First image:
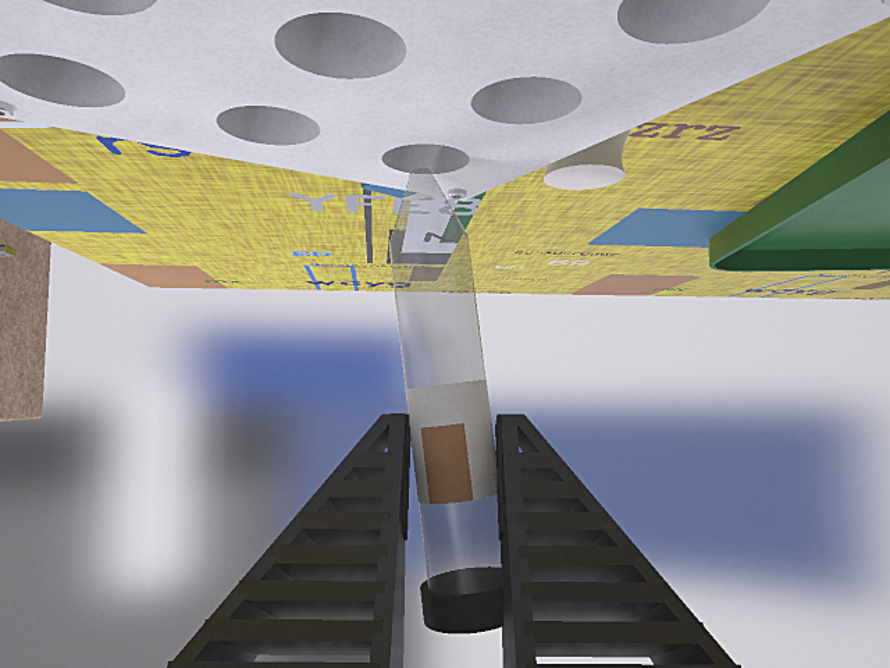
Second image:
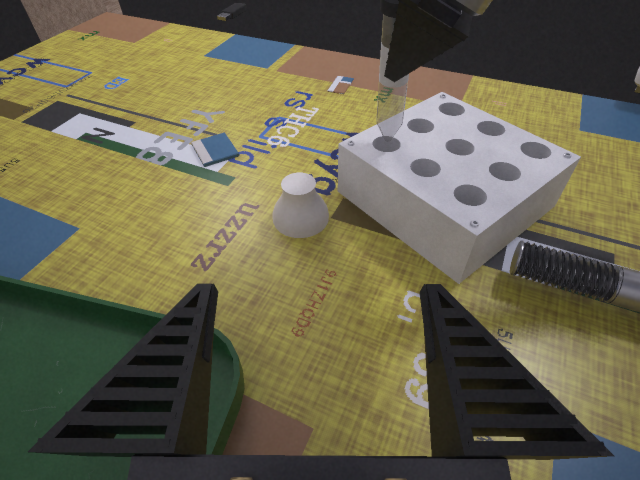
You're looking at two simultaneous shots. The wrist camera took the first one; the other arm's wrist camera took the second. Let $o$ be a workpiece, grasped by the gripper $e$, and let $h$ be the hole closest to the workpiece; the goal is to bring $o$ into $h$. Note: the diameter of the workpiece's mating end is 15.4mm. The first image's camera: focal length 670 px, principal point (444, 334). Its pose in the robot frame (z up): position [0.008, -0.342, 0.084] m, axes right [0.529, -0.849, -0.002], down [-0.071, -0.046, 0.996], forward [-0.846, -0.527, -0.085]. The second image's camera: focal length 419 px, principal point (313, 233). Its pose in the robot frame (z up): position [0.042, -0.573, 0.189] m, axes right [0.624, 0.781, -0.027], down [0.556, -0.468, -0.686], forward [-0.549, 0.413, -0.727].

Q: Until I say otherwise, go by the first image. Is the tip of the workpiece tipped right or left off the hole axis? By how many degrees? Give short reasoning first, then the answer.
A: Tip at (420, 171)
50 mm back along its center line: (451, 428)
If it were straight, that would be at (419, 430)
The difference has a component of 32.2 px right
At about 5.31 px/mm, that's 32.2 / 5.31 = 6.1 mm
Its rear end leans asin(6.1 / 50) = 7° that way, so its tip points left
Answer: 7° left
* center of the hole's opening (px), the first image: (425, 160)
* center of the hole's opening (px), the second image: (386, 143)
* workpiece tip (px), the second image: (387, 139)
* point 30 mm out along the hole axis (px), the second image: (391, 98)
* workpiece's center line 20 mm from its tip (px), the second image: (390, 112)
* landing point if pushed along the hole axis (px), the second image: (387, 143)
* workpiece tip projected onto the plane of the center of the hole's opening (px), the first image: (420, 159)
